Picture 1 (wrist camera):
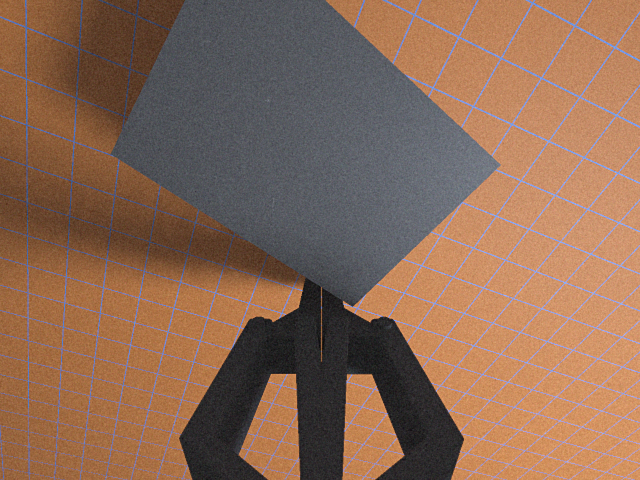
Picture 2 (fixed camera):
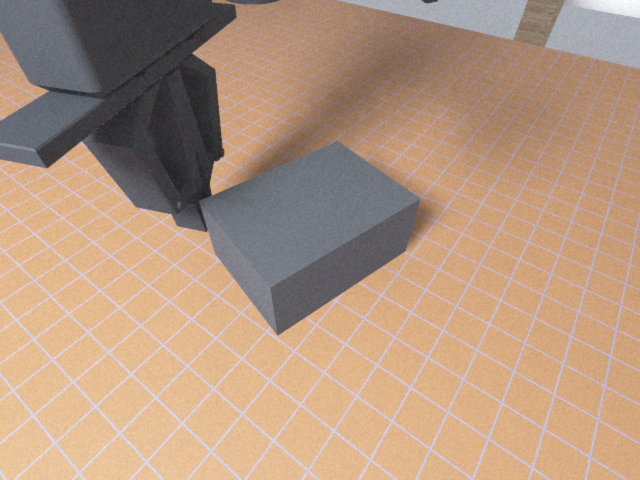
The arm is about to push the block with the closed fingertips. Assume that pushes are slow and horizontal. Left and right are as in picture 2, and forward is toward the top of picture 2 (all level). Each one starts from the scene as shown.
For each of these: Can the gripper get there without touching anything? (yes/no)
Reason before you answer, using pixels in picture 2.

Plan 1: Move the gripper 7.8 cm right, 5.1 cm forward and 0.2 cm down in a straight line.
Path of the gripper's tip: (196, 221) to (338, 168)
Height above the table: 1.1 cm to 0.9 cm
After 0.3 cm, a finger hits the block at (198, 201).
Answer: no

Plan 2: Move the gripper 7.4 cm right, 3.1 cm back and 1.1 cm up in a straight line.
Path of the gripper's tip: (196, 221) to (338, 253)
Height above the table: 1.1 cm to 2.2 cm
After 0.3 cm, a finger hits the block at (199, 201).
Answer: no

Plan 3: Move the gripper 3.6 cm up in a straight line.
Path of the gripper's tip: (196, 221) to (178, 165)
Height above the table: 1.1 cm to 4.7 cm
Nothing is in the way.
Answer: yes

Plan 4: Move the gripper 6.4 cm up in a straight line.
Path of the gripper's tip: (196, 221) to (159, 109)
Height above the table: 1.1 cm to 7.5 cm
Nothing is in the way.
Answer: yes

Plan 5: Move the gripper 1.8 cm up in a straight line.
Path of the gripper's tip: (196, 221) to (188, 195)
Height above the table: 1.1 cm to 2.9 cm
Nothing is in the way.
Answer: yes
